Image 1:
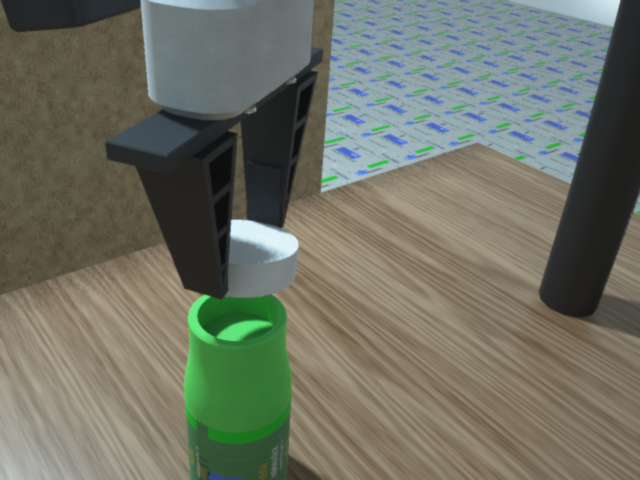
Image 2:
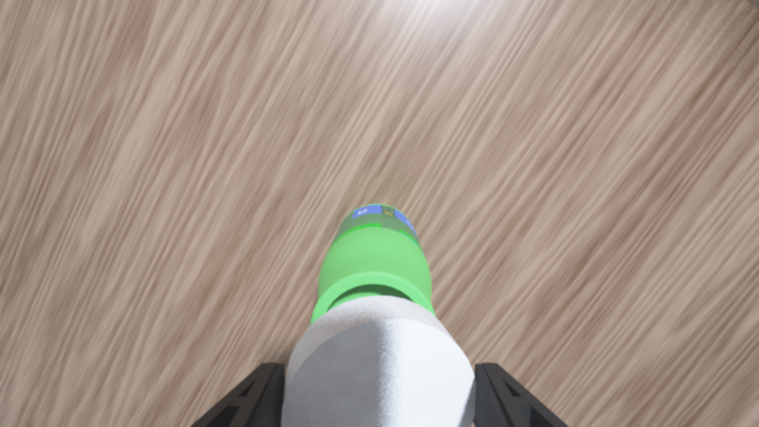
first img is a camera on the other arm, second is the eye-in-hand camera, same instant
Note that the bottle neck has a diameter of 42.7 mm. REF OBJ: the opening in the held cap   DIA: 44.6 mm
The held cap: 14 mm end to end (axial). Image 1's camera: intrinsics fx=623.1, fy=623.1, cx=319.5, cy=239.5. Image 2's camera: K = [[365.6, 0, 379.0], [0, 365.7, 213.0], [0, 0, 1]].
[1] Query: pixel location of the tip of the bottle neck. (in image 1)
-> [238, 313]
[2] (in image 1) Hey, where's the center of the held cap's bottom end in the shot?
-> [239, 271]
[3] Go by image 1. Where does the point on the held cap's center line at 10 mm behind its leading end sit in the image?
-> [240, 249]
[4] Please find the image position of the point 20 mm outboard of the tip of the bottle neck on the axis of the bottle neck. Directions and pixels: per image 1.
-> [237, 276]
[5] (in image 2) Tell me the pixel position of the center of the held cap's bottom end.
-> [374, 376]
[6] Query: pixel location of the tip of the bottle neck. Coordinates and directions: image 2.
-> [373, 333]
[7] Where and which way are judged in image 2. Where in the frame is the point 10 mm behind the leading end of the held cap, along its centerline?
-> [380, 400]
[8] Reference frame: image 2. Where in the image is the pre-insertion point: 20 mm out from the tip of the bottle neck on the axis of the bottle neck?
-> [372, 370]
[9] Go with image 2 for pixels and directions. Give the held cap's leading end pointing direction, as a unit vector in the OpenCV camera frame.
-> [-0.18, -0.17, 0.97]
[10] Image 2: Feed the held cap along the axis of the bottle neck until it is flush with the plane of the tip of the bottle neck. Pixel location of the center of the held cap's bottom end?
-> [374, 334]
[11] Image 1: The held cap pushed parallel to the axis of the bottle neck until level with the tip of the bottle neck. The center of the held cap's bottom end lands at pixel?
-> [239, 313]
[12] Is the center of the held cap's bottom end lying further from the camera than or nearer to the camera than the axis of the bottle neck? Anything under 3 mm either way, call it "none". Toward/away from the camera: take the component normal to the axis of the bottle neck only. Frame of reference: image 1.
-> none
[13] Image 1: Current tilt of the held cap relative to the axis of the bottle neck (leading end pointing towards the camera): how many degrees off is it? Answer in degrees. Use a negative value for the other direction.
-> +10
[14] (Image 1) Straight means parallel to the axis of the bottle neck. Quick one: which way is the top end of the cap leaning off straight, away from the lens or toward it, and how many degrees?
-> Away from the lens, 10°
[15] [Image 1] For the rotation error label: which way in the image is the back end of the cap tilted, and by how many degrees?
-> Right, 3°
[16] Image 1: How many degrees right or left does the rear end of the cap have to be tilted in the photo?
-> 3° left.
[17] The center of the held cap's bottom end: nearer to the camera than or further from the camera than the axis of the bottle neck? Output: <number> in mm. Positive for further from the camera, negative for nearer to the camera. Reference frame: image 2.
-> 0
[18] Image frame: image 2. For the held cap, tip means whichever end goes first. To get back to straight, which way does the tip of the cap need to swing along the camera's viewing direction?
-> Toward the camera
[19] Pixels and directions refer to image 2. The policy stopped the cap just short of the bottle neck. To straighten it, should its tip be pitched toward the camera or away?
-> Its tip should be pitched toward the camera.
